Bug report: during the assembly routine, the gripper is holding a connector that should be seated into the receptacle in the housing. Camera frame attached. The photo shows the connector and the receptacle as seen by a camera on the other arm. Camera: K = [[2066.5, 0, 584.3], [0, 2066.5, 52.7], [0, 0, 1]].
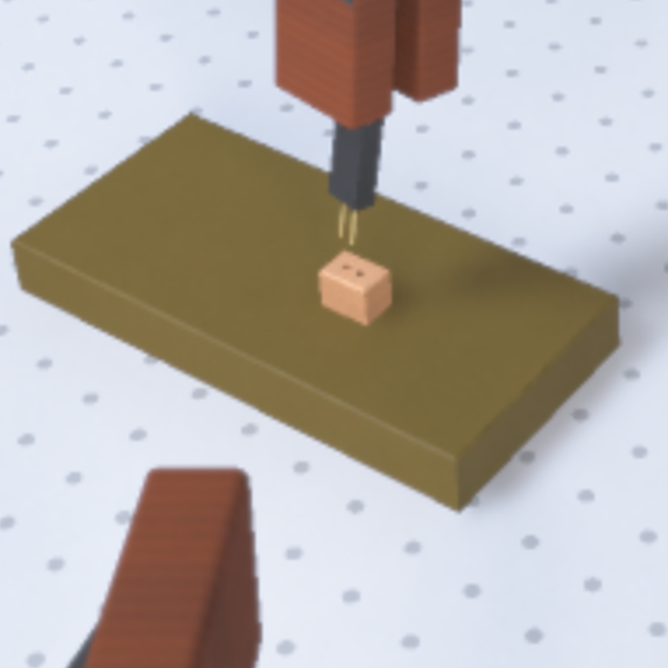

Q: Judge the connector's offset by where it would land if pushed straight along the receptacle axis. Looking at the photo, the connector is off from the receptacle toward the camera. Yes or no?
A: Yes
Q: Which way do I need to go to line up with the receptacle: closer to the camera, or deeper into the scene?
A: Deeper into the scene.
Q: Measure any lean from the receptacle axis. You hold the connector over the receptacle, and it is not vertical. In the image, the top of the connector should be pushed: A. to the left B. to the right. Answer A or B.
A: A
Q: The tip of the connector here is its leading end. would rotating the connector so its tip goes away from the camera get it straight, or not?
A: yes
